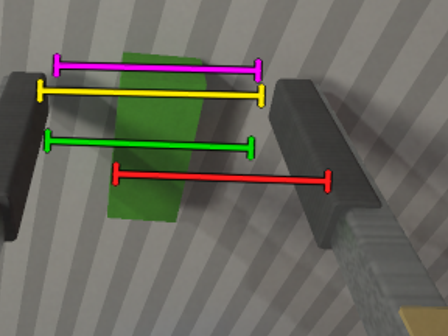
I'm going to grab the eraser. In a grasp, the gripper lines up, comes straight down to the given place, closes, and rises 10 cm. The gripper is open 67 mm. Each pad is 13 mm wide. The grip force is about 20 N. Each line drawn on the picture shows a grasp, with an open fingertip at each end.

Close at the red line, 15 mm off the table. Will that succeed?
No.
